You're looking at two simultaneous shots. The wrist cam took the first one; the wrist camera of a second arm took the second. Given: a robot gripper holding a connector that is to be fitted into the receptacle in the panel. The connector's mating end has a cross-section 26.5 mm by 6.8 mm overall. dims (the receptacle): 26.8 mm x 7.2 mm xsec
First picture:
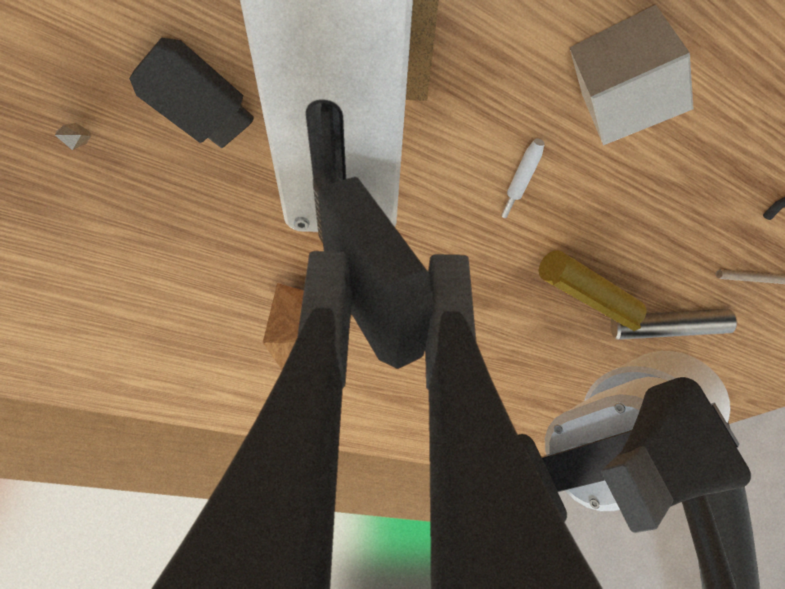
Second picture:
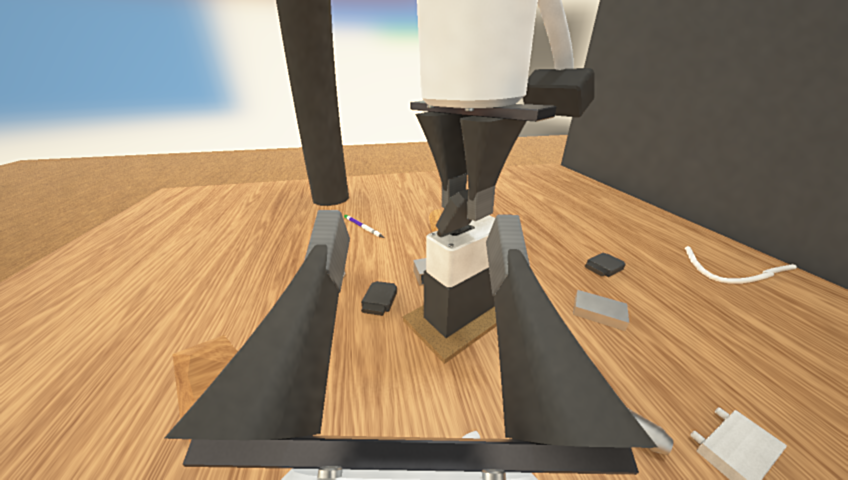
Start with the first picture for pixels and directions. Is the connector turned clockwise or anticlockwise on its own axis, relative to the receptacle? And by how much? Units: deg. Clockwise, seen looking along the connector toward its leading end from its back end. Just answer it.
clockwise, 1°
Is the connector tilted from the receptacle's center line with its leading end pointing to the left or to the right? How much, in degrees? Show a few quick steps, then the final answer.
Leading end at (326, 206)
30 mm back along its center line: (376, 282)
If it were straight, that would be at (317, 293)
The difference has a component of 57.7 px to the right
At about 4.06 px/mm, that's 57.7 / 4.06 = 14.2 mm
Its back end leans asin(14.2 / 30) = 28° that way, so its leading end points to the left
So: left, 28°
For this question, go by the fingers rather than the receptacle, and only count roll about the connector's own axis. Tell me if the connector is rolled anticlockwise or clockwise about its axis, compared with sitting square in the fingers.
clockwise
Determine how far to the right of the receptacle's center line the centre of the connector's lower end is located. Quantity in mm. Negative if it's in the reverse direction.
+1.5
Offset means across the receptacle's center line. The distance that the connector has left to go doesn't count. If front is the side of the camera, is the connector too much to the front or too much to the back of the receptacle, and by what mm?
Too much to the back, 15.9 mm.
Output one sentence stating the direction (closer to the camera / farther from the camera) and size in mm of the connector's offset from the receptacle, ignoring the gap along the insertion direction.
The connector is 15.9 mm farther from the camera.
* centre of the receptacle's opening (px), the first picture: (327, 150)
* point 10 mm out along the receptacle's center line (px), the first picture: (324, 176)
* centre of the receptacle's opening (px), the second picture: (462, 230)
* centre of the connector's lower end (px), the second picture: (448, 231)
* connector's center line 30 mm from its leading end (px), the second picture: (462, 208)
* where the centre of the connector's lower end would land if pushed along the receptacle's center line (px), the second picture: (448, 235)
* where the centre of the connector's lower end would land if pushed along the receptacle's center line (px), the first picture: (327, 196)
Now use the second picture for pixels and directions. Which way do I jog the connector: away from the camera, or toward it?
away
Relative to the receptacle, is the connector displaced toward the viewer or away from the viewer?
Toward the viewer
